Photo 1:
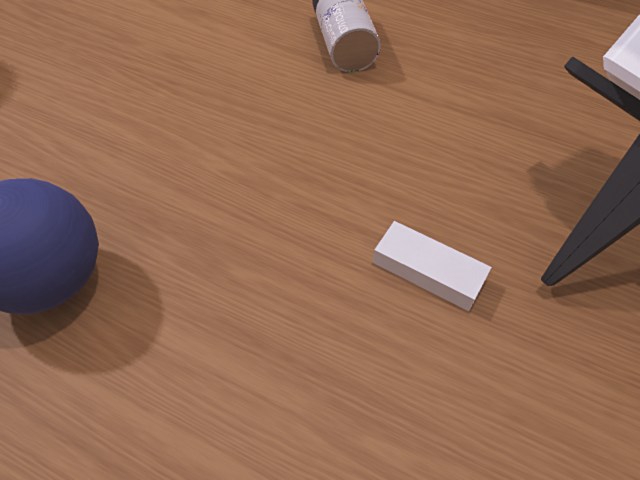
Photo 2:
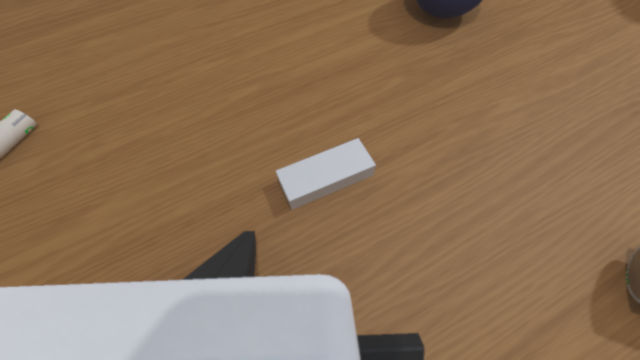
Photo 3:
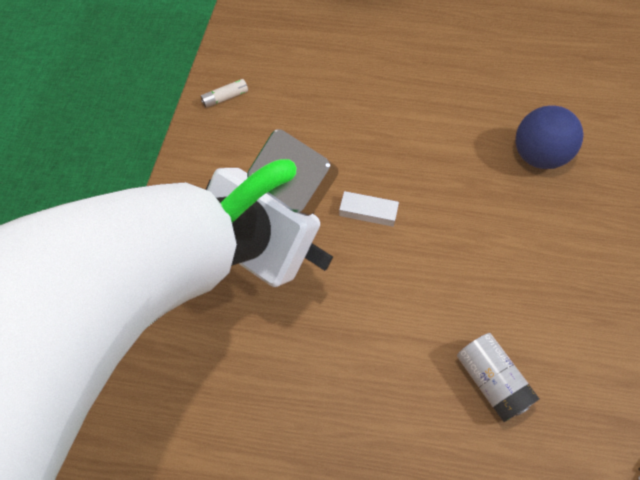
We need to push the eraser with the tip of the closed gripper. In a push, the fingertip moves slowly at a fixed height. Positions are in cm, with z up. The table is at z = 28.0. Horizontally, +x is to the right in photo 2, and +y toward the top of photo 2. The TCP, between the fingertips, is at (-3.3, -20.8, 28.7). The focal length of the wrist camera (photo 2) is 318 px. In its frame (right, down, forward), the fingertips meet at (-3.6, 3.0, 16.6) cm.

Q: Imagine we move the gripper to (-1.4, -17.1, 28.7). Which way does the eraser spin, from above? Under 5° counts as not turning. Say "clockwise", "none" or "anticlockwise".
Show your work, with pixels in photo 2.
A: The push goes from (250, 237) to (289, 175).
In photo 2, it goes mostly up.
The center of mass is at (325, 173).
The push's line passes left of the center of mass.
Pushing up, left of the center of mass, turns it clockwise.
Answer: clockwise

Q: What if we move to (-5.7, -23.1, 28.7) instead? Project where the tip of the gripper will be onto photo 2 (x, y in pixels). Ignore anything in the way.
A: (196, 284)

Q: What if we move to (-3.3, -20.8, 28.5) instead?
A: (251, 238)
